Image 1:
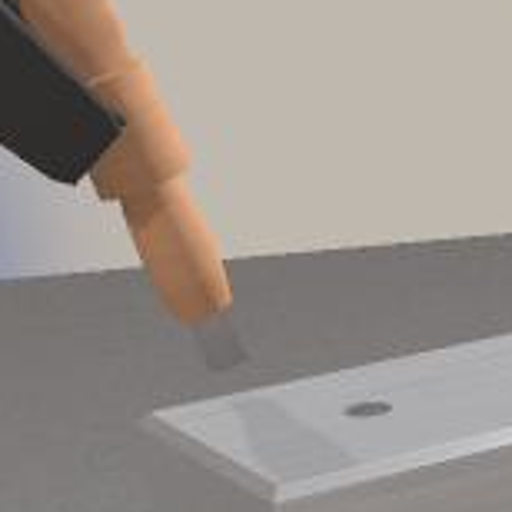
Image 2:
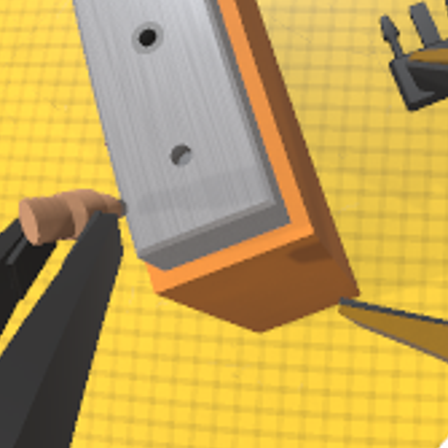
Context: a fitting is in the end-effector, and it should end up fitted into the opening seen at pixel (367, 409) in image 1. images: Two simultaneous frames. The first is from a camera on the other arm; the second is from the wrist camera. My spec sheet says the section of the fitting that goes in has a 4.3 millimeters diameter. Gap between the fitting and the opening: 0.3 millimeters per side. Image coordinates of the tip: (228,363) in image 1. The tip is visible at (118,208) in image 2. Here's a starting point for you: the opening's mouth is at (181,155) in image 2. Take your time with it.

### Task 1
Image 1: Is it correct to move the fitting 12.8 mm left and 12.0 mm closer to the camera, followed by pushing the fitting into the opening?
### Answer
No. That move goes the wrong way. Swing the fitting's top 15 degrees right and 3 degrees farther from the camera, pivoting on its tip. Shift the fitting 12.8 mm right and 12.0 mm closer to the camera. Then slide it straight in.
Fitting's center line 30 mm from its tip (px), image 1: (97,74)
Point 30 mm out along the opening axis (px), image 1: (329,89)
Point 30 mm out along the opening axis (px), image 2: (134,109)
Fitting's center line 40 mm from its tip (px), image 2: (42,219)
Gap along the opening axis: 2.9 mm
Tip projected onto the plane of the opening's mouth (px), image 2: (123,211)
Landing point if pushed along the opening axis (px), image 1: (233,391)

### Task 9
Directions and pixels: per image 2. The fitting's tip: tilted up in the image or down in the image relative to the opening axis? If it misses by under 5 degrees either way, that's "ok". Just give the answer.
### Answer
Up

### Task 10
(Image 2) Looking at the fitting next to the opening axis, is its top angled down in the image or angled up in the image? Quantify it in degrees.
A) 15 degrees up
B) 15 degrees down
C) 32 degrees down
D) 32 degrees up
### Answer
B
